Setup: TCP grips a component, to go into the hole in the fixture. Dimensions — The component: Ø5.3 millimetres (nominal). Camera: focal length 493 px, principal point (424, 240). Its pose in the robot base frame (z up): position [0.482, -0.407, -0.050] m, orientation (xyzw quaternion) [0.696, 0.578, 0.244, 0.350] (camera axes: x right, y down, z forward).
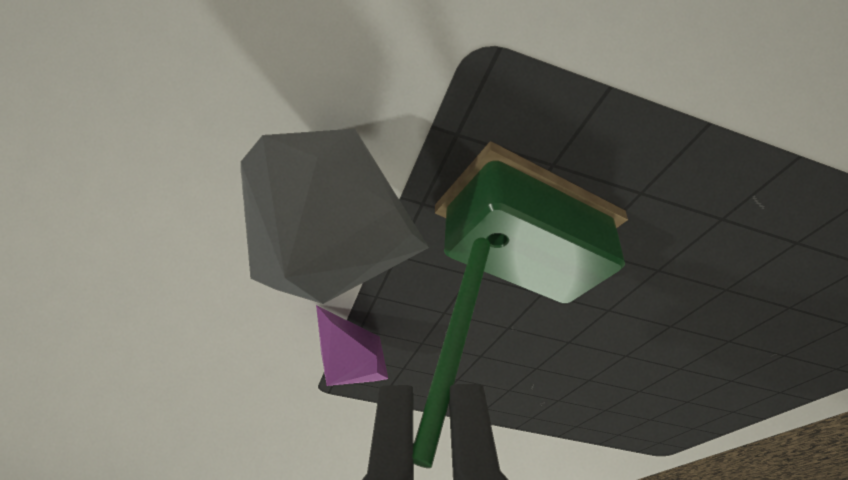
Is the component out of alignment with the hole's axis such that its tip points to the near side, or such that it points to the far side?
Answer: Far side
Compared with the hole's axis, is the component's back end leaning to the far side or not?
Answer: No
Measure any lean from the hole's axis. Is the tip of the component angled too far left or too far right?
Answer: Too far right
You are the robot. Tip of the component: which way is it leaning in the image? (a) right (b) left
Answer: a
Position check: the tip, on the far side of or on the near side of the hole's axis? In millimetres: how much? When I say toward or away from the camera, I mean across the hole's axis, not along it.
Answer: Near side, 4.9 mm
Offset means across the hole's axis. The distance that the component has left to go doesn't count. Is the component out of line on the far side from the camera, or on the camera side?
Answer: On the camera side, 4.9 mm.
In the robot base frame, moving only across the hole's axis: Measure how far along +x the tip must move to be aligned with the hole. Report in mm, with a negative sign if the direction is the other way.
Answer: 5.3
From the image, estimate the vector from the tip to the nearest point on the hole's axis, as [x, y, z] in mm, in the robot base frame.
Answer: [5.3, 3.9, 0.0]
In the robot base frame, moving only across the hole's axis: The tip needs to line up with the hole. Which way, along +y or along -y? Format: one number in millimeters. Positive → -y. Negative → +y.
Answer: -3.9
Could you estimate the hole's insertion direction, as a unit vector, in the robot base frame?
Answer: [0.00, 0.00, -1.00]
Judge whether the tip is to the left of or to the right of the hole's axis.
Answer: Left
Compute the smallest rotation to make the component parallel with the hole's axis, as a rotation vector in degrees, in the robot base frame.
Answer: [-12, 4, 0]
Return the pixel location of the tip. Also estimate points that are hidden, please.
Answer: (483, 239)
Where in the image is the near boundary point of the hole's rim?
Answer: (497, 234)
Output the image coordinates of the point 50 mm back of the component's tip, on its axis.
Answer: (441, 389)
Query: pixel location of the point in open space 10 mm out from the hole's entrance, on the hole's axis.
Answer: (498, 265)
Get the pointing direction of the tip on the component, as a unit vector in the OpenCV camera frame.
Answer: [0.28, -0.73, 0.63]
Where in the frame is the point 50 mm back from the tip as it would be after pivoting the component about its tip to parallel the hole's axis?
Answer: (485, 398)
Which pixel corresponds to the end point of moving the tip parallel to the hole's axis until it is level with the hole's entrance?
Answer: (483, 230)
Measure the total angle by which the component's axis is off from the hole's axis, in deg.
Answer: 13°
